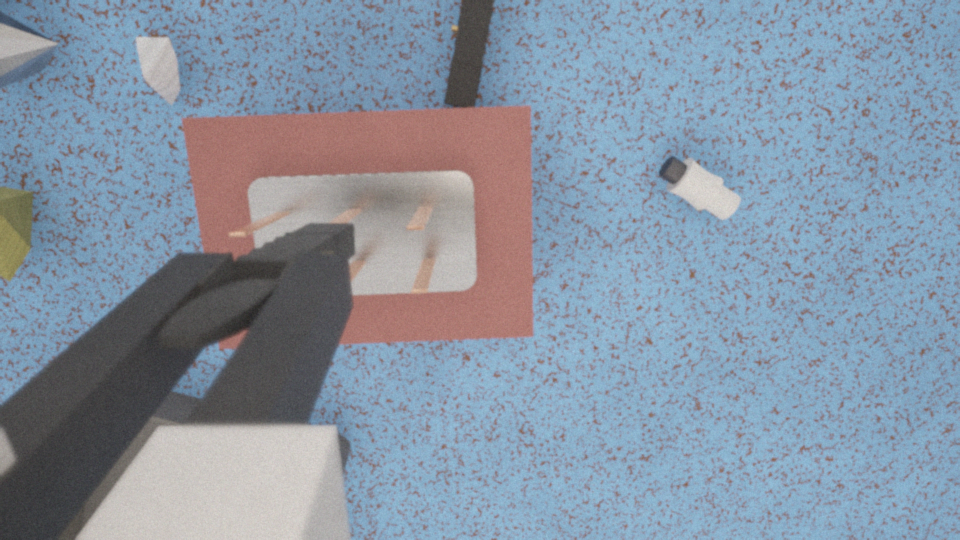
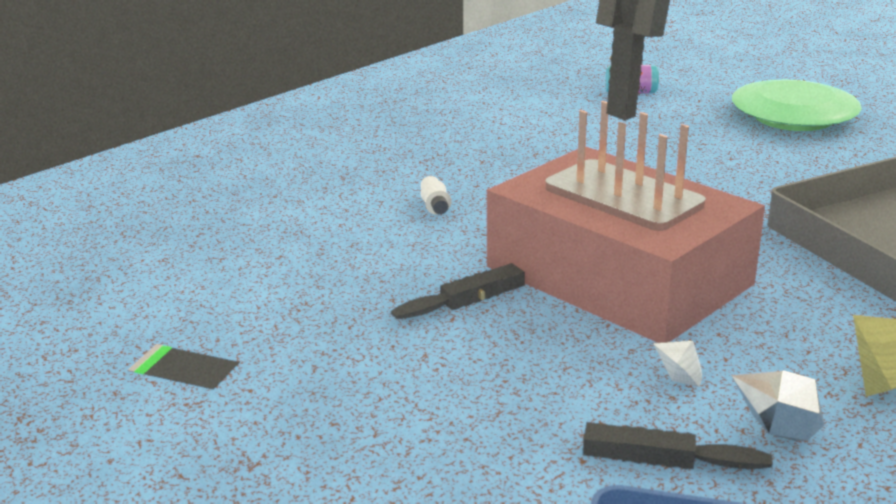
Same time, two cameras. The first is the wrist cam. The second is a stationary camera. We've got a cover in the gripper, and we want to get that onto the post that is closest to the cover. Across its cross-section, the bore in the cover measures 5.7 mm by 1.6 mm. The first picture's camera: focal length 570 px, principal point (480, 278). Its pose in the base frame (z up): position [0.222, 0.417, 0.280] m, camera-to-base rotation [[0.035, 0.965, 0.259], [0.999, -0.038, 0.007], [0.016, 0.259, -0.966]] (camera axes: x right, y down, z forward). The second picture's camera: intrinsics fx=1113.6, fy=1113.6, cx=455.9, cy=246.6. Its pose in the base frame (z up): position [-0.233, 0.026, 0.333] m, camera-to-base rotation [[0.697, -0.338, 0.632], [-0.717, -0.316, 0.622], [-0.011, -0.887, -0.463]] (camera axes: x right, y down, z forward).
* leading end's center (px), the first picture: (332, 239)
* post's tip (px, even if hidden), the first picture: (326, 231)
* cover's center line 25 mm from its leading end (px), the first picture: (305, 257)
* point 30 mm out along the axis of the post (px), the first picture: (298, 252)
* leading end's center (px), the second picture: (620, 115)
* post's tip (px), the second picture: (622, 122)
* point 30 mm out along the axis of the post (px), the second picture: (625, 71)
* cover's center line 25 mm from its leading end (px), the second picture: (625, 73)
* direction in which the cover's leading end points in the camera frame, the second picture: [-0.02, 0.87, 0.49]
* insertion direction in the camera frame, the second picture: [0.01, 0.89, 0.46]
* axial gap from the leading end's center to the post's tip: 3.3 mm
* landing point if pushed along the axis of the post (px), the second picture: (620, 120)
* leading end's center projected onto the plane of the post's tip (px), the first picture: (334, 237)
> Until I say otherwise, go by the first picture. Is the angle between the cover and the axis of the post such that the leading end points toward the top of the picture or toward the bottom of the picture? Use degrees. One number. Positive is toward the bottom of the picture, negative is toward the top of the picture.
0
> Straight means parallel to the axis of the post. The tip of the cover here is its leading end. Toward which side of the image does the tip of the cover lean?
Right
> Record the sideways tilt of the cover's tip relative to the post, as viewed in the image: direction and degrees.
Right, 3°
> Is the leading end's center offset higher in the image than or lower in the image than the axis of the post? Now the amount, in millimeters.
1.7 mm lower
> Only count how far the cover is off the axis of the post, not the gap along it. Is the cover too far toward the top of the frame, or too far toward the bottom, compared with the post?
Too far toward the bottom
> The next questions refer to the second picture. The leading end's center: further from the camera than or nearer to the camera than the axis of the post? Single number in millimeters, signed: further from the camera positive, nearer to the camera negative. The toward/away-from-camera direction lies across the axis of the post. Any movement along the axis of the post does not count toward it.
2.9
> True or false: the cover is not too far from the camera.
False
